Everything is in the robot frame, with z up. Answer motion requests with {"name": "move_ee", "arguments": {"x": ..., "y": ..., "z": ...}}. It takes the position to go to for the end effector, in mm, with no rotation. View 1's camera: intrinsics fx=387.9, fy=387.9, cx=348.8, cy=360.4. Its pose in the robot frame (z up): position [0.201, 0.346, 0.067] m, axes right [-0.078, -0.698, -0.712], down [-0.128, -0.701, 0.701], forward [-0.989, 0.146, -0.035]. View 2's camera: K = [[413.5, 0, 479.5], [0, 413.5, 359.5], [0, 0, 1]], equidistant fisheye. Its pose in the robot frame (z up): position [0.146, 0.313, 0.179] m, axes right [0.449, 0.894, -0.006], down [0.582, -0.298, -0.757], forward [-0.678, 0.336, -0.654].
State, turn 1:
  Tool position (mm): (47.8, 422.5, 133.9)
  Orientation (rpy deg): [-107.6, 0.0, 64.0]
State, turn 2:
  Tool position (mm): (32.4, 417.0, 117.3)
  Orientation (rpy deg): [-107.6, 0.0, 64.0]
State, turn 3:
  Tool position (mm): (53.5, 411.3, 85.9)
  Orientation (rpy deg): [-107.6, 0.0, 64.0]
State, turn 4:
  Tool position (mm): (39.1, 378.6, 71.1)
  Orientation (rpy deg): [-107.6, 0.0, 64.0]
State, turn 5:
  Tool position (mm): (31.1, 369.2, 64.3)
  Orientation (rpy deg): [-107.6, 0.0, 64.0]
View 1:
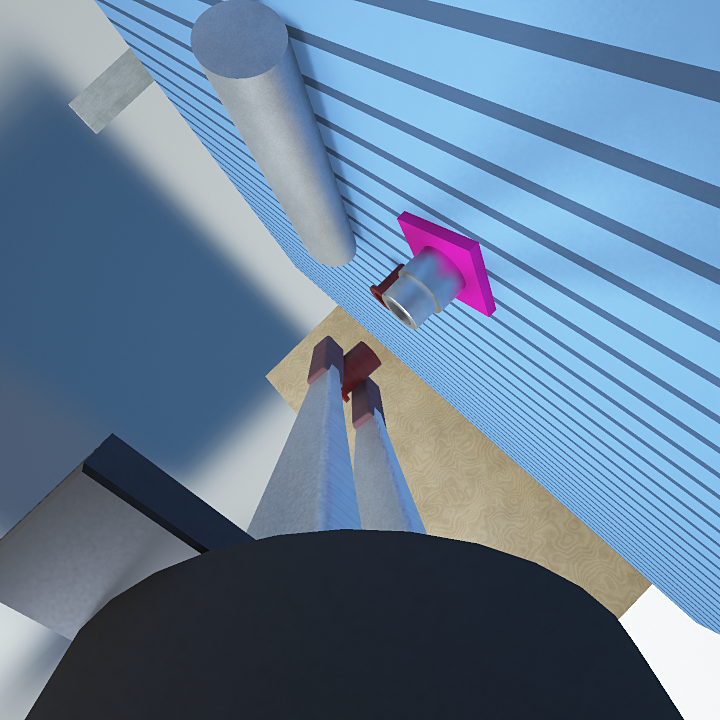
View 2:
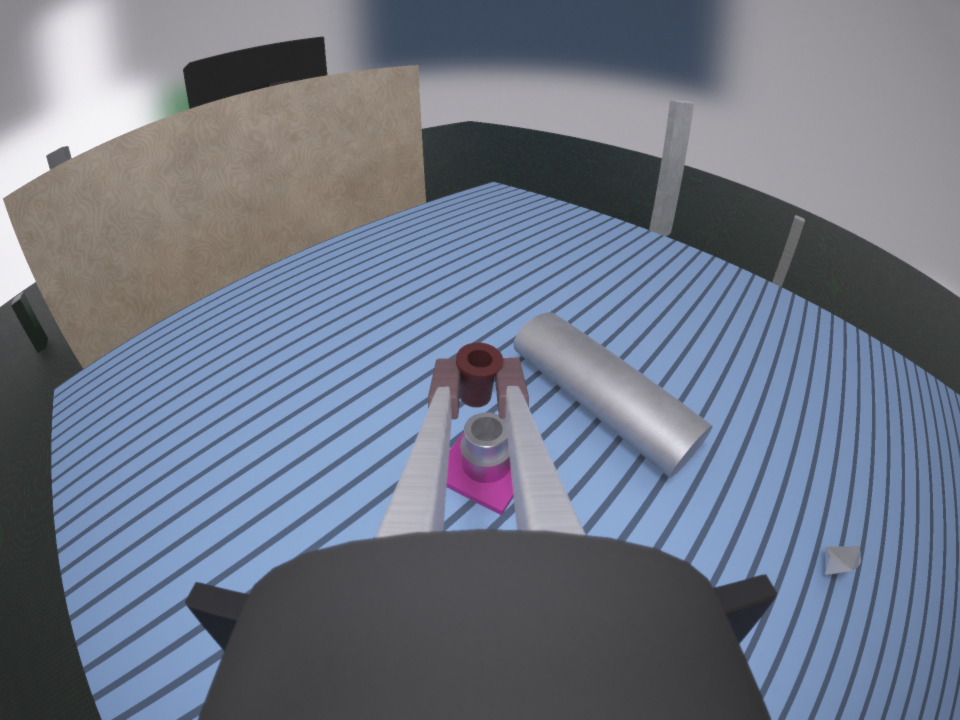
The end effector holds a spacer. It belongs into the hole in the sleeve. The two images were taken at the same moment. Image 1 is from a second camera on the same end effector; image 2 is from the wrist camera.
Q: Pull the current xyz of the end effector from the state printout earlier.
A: (31.1, 369.2, 64.3)

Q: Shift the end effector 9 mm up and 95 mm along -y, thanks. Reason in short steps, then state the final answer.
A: Now at (31.1, 369.2, 64.3)
Move by (0.0, -95.0, 9.0)
x: 31.1 + 0.0 = 31.1
y: 369.2 - 95.0 = 274.2
z: 64.3 + 9.0 = 73.3
Answer: {"name": "move_ee", "arguments": {"x": 31.1, "y": 274.2, "z": 73.3}}

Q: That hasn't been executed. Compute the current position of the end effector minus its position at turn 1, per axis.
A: (-16.7, -53.3, -69.6)
